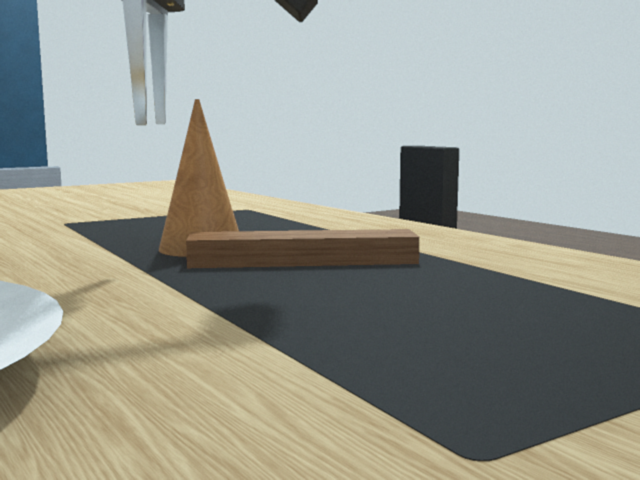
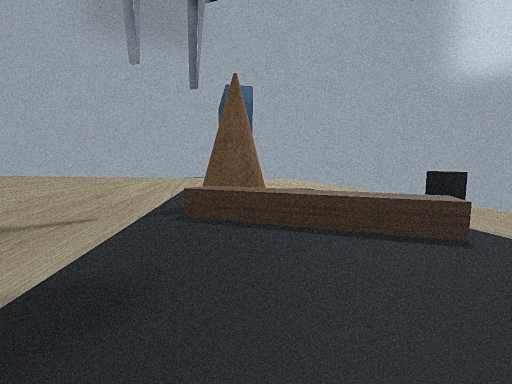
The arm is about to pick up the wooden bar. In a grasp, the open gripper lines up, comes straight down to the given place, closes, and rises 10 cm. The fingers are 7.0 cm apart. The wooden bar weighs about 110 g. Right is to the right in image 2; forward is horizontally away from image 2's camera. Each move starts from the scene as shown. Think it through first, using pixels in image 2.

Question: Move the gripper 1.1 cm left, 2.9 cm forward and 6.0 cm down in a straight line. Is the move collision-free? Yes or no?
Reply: Path of the gripper's tip: (168, 78) to (166, 150)
Height above the table: 11.5 cm to 5.6 cm
Nothing is in the way.
Answer: Yes

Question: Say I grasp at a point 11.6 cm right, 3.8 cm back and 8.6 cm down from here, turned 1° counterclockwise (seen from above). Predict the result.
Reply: Open fingertips: (297, 185) and (317, 181)
Their height above the table: 3.0 cm
Way in: clear.
Between the pads: nothing. They close 0.7 cm short of it.
Answer: The fingers miss it, and close on air.

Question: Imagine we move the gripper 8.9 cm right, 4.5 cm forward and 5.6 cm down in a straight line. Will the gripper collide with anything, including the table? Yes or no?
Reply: Path of the gripper's tip: (168, 78) to (269, 149)
Height above the table: 11.5 cm to 5.9 cm
After 3.4 cm, a finger hits the cone at (226, 108).
Answer: Yes

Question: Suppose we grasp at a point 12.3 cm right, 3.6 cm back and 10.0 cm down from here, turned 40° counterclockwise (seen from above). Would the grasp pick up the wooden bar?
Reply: Open fingertips: (297, 197) and (344, 209)
Their height above the table: 1.5 cm
Way in: clear.
The fingers overlap it by 0.8 cm from their tips.
They meet a corner or a slope.
That's too steep for friction to hold.
Answer: No

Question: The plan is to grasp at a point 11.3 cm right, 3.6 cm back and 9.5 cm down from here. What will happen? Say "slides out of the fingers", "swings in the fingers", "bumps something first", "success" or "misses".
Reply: Open fingertips: (291, 199) and (313, 191)
Their height above the table: 2.0 cm
Way in: clear.
The fingers overlap it by 0.3 cm from their tips.
Width at the pads: 4.1 cm
Once gripped, the pads press on it head-on.
Weight: about 110 g
Center of mass: (308, 206), 0.4 cm horizontally from the middle of where it's gripped
The pads can hold that.
Answer: success

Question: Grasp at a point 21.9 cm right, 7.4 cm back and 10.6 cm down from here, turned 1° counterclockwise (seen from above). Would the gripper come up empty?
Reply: Open fingertips: (505, 232) and (465, 213)
Their height above the table: 1.0 cm
Way in: clear.
Between the pads: nothing. They close 0.7 cm to the side of it.
Answer: Yes
